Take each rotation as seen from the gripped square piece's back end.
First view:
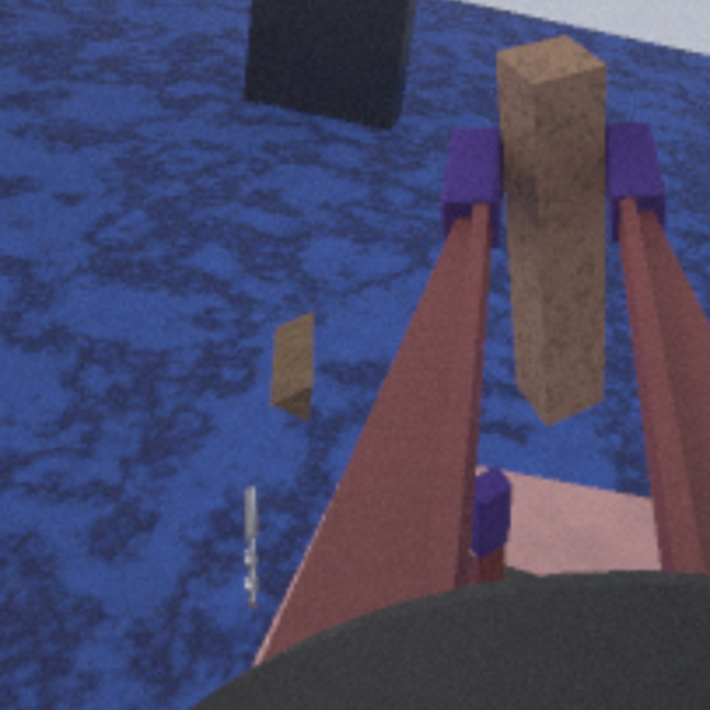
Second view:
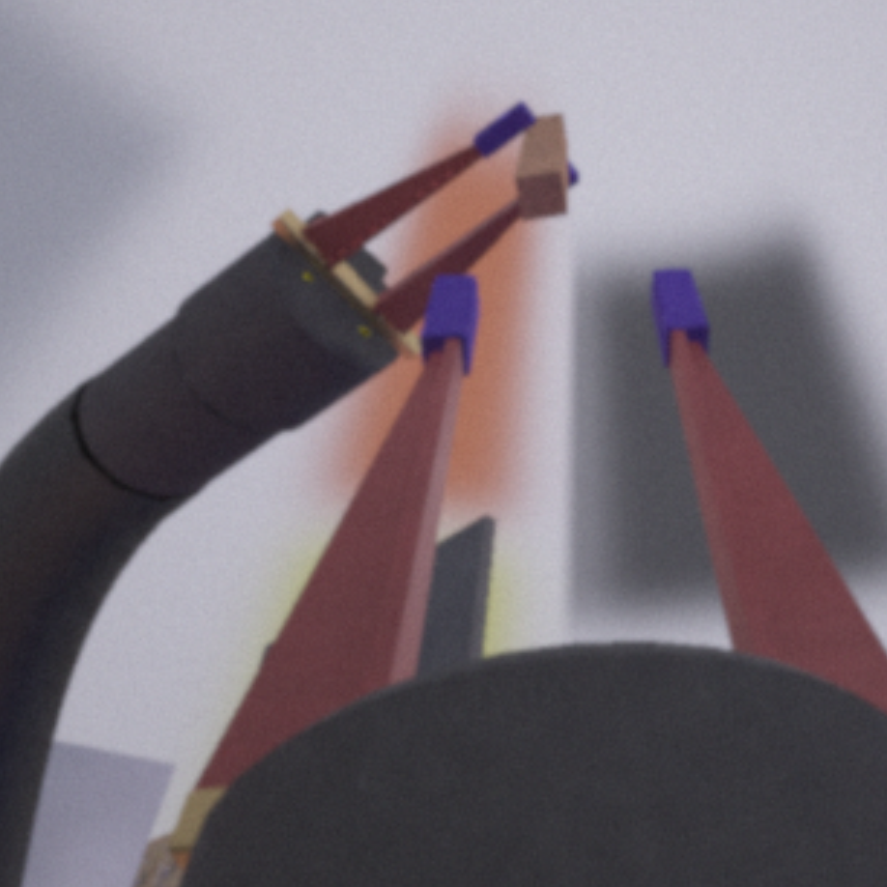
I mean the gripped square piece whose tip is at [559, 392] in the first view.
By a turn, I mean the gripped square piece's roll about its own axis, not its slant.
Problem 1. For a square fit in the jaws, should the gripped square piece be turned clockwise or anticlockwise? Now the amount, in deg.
28° clockwise
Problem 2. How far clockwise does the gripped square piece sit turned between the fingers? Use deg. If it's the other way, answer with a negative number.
-28
